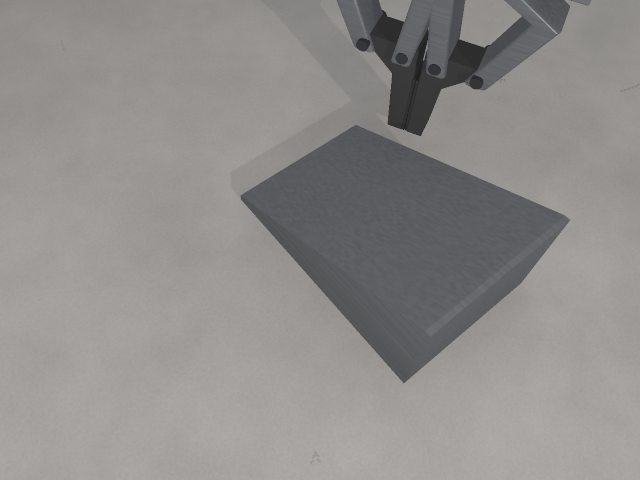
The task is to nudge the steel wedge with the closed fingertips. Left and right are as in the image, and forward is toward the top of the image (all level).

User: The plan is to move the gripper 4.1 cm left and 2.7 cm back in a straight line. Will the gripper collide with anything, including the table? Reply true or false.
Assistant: true
